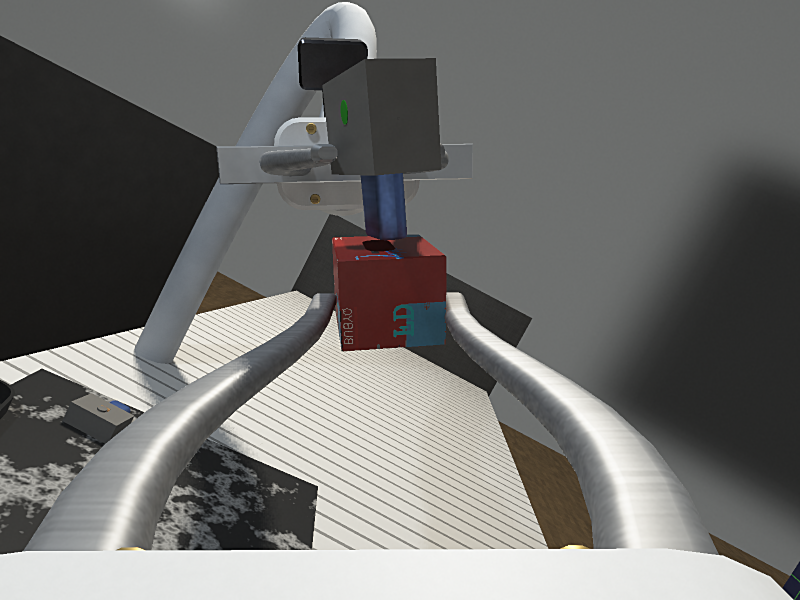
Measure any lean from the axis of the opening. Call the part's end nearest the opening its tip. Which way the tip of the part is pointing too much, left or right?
It points too much to the right.
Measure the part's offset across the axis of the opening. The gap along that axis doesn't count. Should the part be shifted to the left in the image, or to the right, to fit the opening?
It should be shifted to the left.
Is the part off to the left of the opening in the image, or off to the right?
It's off to the right.
